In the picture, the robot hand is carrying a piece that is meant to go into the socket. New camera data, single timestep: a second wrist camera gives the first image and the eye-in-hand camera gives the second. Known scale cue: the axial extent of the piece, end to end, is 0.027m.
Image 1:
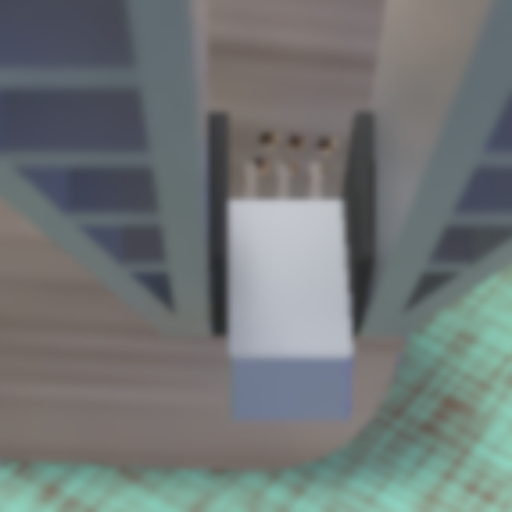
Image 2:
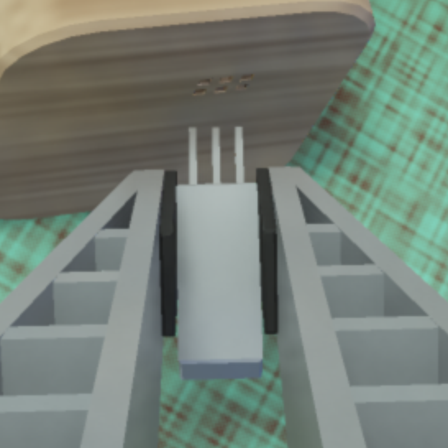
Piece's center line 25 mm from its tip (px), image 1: [289, 371]
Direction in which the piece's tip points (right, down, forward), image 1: [0.00, -0.61, 0.80]
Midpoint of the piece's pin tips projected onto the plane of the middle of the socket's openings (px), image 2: [202, 80]
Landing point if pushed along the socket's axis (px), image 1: [264, 133]
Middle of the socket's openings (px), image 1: [292, 155]
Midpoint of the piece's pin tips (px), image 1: [282, 180]
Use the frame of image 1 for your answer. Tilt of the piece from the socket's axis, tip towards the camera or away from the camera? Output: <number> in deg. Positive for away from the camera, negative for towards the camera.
+7
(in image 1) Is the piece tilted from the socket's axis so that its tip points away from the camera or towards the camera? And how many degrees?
Away, 7°
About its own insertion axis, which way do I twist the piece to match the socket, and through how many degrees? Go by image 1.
Clockwise, through 13 degrees.
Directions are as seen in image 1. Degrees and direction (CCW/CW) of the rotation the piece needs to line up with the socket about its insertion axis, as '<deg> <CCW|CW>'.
13 CW
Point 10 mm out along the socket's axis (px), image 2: [243, 164]
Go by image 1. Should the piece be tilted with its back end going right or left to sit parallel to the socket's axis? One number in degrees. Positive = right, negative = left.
+10
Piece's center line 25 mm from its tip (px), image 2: [220, 351]
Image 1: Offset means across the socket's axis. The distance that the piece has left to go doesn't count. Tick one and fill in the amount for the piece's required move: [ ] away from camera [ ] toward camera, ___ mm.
Away from camera, 3 mm
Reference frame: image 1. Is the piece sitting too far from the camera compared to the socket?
No
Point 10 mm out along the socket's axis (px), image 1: [320, 227]
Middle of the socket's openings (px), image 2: [223, 84]
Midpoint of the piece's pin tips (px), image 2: [215, 133]
